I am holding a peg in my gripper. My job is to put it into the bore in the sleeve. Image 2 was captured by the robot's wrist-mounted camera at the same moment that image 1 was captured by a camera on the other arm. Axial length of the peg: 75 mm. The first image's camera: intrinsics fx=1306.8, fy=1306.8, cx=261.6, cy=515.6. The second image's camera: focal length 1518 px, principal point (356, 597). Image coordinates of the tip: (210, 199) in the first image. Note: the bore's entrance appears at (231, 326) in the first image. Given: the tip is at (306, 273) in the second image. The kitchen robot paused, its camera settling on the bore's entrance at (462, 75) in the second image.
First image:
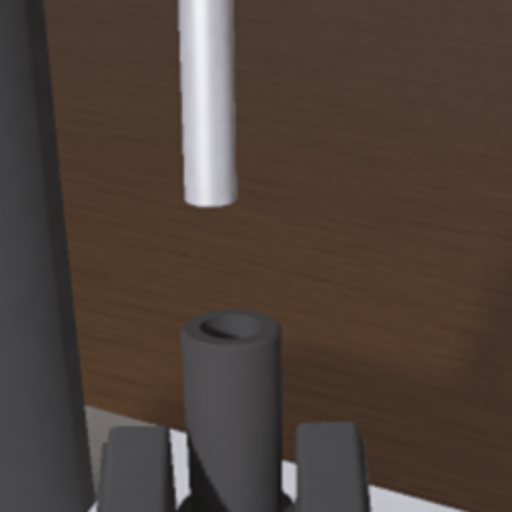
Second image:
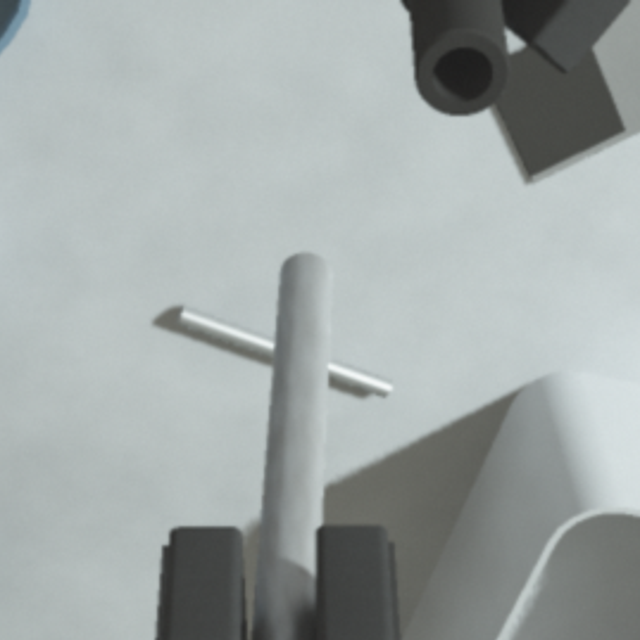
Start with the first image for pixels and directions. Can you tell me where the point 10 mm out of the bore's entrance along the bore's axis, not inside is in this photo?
(228, 238)

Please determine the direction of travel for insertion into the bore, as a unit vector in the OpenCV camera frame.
[0.02, 0.86, 0.51]

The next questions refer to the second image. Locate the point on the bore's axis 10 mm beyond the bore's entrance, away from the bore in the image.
(468, 122)

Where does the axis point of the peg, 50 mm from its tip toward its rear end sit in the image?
(287, 578)

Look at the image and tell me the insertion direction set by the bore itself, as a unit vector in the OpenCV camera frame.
[-0.02, -0.75, 0.66]

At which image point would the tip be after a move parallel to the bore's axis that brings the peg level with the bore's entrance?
(306, 249)

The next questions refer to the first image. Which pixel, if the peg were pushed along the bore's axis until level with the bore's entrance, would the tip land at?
(212, 237)

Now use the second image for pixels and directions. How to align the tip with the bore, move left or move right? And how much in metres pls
Right, 0.0197 m

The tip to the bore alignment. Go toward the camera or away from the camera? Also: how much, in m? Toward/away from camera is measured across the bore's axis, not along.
Toward, 0.0229 m

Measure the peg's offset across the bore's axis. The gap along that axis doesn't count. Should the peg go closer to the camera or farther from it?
Closer

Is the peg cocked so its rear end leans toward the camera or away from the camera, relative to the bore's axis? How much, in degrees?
Away, 1°

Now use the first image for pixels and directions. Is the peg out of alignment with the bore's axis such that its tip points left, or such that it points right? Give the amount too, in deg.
Left, 1°

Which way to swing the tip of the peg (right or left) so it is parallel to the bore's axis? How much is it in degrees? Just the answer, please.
Right, 1°
